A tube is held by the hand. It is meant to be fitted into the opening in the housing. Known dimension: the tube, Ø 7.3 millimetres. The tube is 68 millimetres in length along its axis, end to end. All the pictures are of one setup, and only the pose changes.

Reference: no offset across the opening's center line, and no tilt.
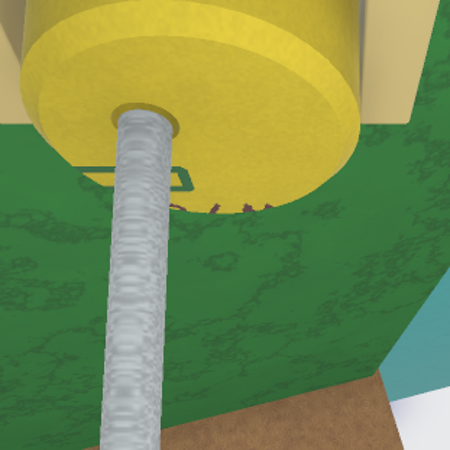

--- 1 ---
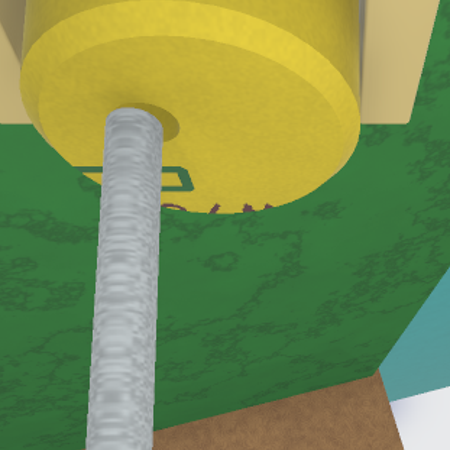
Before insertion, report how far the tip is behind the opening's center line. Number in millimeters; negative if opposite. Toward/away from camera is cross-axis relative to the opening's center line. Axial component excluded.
-3.2
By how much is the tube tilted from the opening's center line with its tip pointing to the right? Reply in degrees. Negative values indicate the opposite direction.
0
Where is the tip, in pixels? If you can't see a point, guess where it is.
[134, 127]
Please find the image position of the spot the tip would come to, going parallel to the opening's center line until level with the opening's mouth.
[135, 107]

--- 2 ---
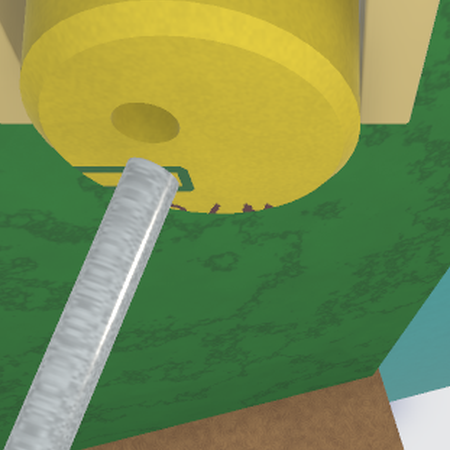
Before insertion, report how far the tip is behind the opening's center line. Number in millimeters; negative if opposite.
0.4
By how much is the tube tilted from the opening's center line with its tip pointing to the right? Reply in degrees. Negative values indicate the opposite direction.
19
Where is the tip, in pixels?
[153, 173]
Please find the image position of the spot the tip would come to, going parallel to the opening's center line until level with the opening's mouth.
[155, 127]

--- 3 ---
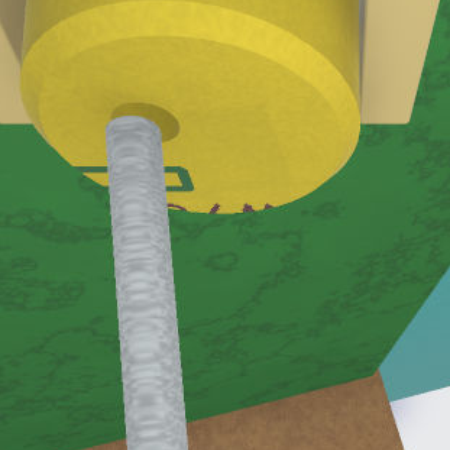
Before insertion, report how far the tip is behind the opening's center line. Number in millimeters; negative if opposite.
-0.7
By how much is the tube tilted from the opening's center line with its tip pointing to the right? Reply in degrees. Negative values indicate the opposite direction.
-6
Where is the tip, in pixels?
[133, 133]
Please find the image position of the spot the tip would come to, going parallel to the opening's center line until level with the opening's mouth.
[134, 118]

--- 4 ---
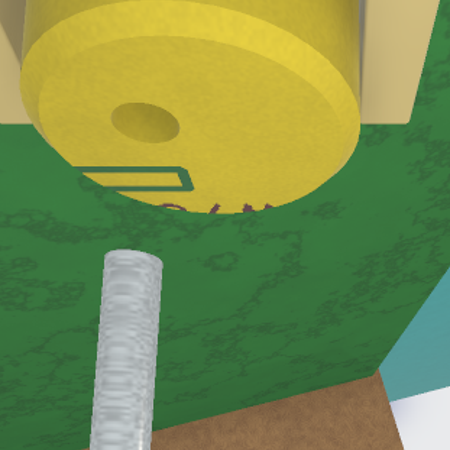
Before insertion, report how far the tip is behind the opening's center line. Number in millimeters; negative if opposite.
-1.3
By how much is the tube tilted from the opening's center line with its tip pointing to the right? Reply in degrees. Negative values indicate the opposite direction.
1
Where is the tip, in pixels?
[134, 260]
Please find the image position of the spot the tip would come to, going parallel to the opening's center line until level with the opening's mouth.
[141, 117]

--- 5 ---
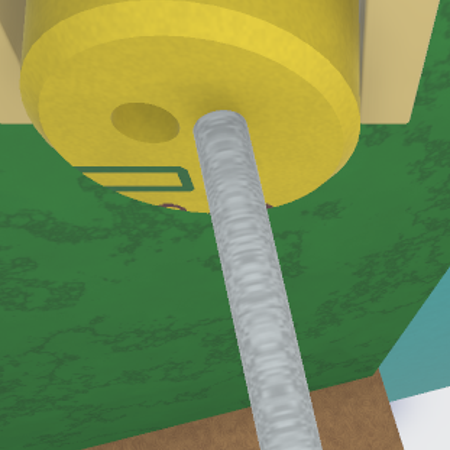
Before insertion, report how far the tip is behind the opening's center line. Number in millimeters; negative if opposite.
-4.5
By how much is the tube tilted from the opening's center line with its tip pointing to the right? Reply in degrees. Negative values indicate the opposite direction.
-12
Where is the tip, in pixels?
[220, 129]
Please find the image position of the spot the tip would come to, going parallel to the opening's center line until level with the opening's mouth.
[220, 114]

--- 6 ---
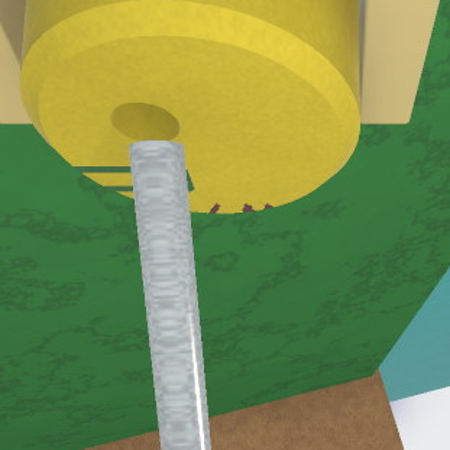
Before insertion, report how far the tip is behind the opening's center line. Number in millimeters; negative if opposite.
-1.7
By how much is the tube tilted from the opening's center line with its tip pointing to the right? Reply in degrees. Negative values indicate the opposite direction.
-9
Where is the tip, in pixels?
[156, 146]
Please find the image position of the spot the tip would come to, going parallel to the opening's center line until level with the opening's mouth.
[157, 118]

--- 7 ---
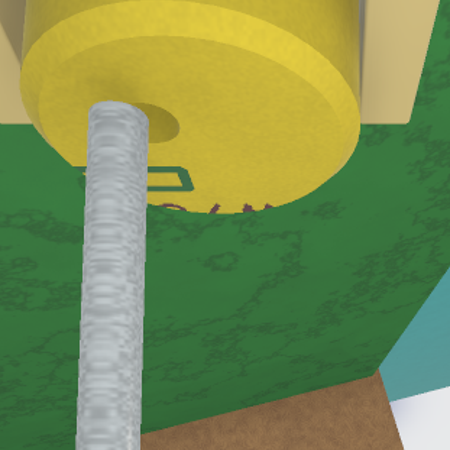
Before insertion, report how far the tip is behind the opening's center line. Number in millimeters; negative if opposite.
-5.9
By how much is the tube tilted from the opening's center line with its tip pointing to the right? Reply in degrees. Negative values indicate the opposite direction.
-1
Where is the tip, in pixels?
[119, 118]
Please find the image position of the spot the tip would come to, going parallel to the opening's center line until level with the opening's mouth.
[120, 92]
